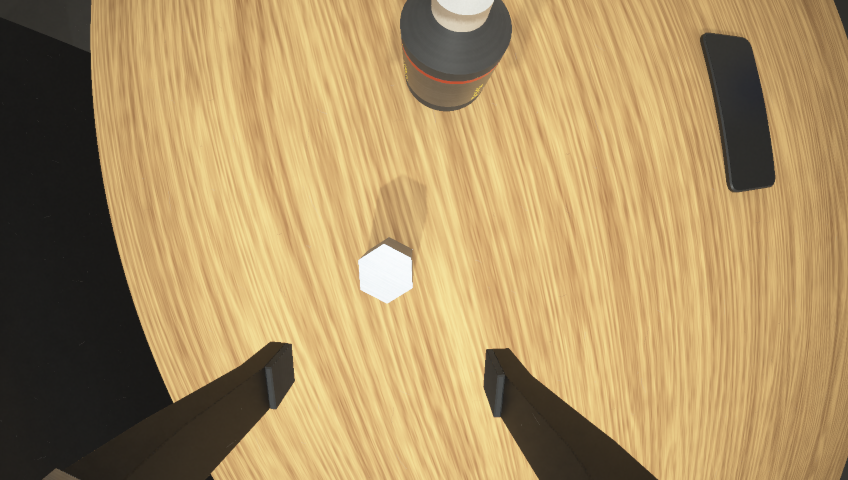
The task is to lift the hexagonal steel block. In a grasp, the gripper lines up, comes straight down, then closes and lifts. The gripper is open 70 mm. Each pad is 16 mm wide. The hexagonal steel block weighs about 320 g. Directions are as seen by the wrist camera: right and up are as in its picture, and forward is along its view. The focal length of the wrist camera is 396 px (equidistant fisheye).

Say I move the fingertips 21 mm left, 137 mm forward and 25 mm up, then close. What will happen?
It's held firmly, and lifts cleanly.

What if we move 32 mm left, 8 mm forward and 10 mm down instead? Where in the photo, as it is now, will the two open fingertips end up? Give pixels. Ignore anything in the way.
[230, 374] and [398, 387]

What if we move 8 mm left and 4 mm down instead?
[275, 371] and [462, 380]
